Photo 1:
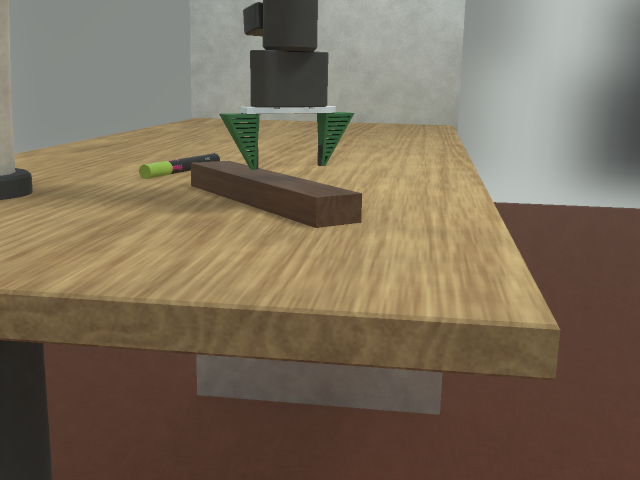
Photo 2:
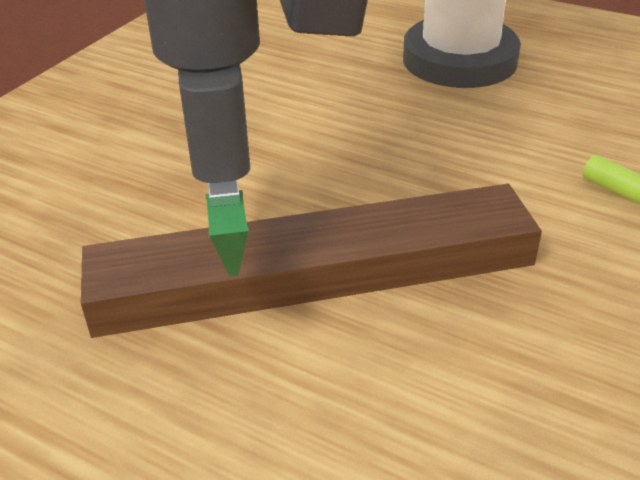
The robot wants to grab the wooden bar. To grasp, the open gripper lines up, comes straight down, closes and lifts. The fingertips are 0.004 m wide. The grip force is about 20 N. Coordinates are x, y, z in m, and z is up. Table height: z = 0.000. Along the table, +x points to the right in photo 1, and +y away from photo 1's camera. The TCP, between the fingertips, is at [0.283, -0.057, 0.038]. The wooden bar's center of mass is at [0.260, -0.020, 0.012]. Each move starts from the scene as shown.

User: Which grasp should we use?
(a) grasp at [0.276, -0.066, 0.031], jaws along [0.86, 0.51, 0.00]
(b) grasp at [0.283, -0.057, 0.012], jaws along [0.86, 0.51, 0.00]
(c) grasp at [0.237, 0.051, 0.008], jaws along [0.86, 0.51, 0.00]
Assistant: (b)

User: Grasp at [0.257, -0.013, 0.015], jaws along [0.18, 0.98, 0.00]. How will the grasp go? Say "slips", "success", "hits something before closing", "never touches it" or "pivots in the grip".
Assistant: hits something before closing

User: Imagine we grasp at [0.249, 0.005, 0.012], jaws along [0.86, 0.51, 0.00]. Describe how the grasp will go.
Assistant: It's held firmly, and lifts cleanly.

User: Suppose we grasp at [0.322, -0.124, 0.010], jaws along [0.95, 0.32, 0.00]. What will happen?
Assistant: A finger catches its edge, and pushes it aside.

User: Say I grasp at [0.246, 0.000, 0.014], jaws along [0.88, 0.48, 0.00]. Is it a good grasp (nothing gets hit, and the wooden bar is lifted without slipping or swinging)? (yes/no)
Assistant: yes

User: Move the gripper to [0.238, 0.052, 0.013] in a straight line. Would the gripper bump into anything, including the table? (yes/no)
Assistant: yes

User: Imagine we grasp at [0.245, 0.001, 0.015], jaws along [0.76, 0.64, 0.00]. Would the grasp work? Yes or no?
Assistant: Yes

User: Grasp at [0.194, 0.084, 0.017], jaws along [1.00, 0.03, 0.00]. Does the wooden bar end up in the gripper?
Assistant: No.

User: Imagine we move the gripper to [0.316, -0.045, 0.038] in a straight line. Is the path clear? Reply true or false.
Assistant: true

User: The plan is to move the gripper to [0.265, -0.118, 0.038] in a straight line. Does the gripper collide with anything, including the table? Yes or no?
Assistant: No
